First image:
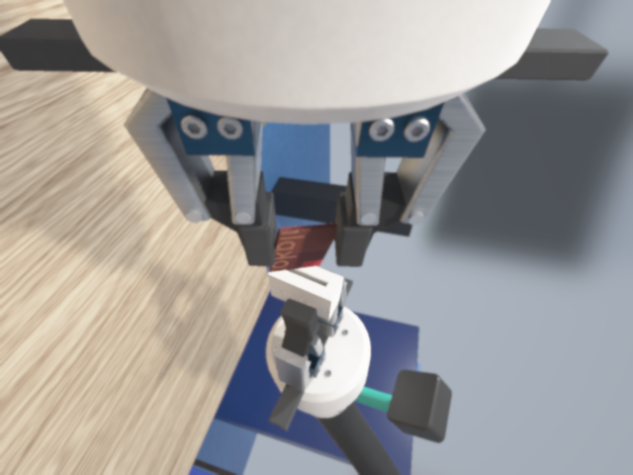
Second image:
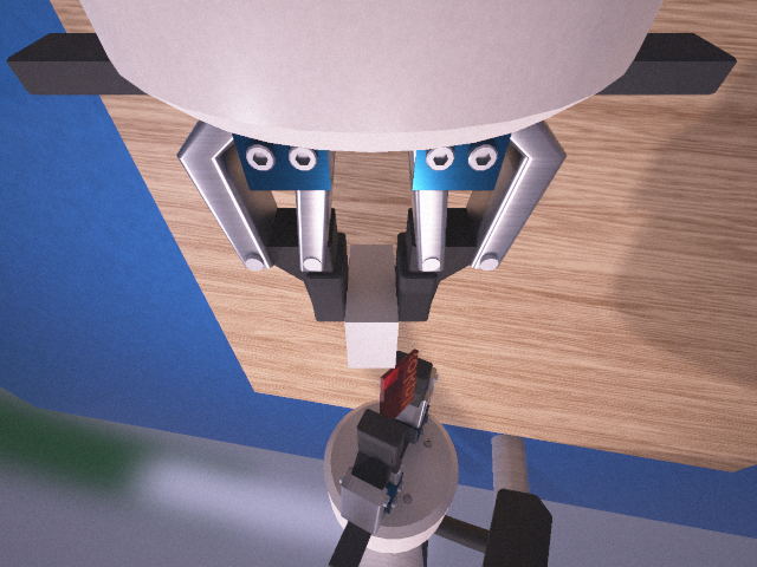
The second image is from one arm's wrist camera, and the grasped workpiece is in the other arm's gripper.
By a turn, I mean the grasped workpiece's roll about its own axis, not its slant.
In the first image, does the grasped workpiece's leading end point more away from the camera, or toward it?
away

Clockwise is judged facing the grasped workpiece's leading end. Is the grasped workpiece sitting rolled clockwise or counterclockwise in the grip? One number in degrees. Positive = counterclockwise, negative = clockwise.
-15

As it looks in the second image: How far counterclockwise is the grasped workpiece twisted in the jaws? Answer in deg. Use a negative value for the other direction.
-15
